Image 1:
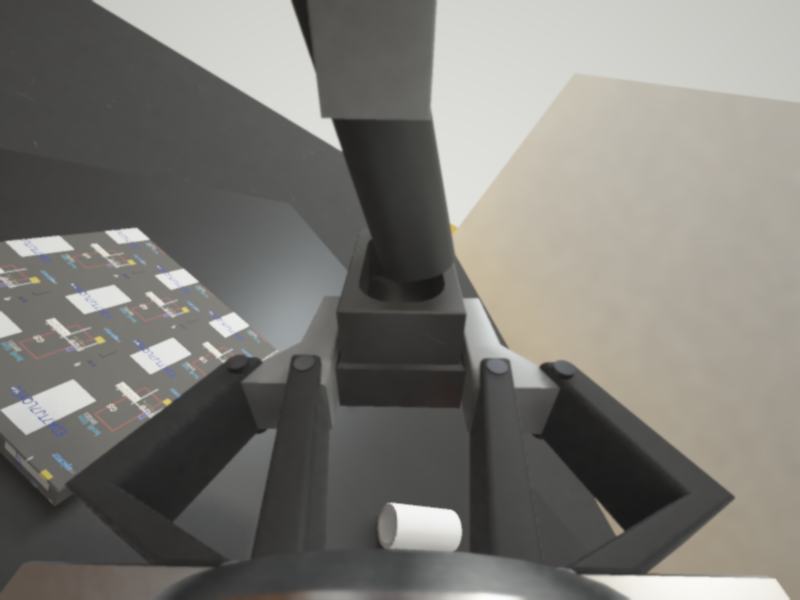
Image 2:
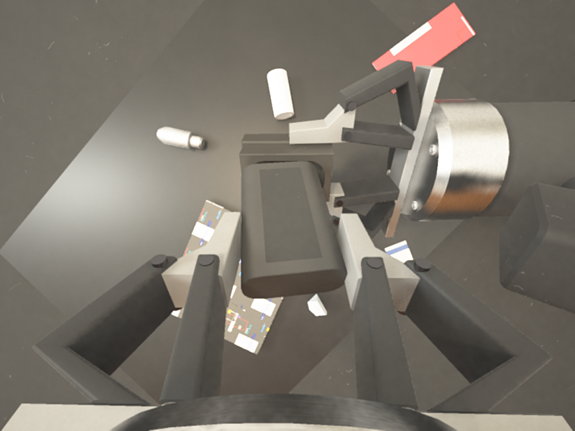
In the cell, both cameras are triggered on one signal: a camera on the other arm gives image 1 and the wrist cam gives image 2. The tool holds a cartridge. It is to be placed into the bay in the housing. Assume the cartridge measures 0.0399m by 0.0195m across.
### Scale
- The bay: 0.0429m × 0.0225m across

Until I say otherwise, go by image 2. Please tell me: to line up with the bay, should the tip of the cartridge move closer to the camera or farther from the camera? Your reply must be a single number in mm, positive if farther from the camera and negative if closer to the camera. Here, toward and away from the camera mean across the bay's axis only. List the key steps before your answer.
Image 2: tip at [279, 177], bay at [286, 179]
Image 1: tip at [417, 238], bay at [402, 261]
Let g be the gap along the axis, d the offset away from image 2's camera, and s the offset to the right in image 2
s ≈ -4.2 mm
In image 2 it looks -1.2 mm out along the axis: 0.45 g + 0.89 d + 0.03 s = -1.2
In image 1 it looks 6.7 mm out along the axis: 0.89 g + 0.04 d - 0.45 s = 6.7
Solving: g = 5.6 mm, d = -4.0 mm
=> 4.0
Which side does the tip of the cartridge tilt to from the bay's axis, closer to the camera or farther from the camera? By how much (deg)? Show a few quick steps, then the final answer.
Tip at [279, 177]
50 mm back along its center line: [291, 257]
If it were straight, that would be at [273, 236]
The difference has a component of 22.5 px farther from the camera
At about 1.92 px/mm, that's 22.5 / 1.92 = 11.7 mm
Its rear end leans asin(11.7 / 50) = 14° that way, so its tip points closer to the camera
=> closer, 14°
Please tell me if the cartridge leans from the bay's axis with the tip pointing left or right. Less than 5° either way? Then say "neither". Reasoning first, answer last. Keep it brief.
Tip at [279, 177]
50 mm back along its center line: [291, 257]
If it were straight, that would be at [273, 236]
The difference has a component of 19.6 px right
At about 2.57 px/mm, that's 19.6 / 2.57 = 7.6 mm
Its rear end leans asin(7.6 / 50) = 9° that way, so its tip points left
=> left
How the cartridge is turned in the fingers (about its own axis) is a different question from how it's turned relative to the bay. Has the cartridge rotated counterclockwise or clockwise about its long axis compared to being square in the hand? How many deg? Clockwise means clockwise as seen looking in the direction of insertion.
clockwise, 1°
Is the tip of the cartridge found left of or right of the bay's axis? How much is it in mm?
left, 4.2 mm
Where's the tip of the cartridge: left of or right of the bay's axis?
left
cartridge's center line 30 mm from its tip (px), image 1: [391, 131]
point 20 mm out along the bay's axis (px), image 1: [403, 192]
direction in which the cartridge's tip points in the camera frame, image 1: [0.24, 0.73, 0.64]
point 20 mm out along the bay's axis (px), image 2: [285, 197]
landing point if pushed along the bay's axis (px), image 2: [279, 172]
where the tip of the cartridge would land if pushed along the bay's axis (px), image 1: [417, 256]
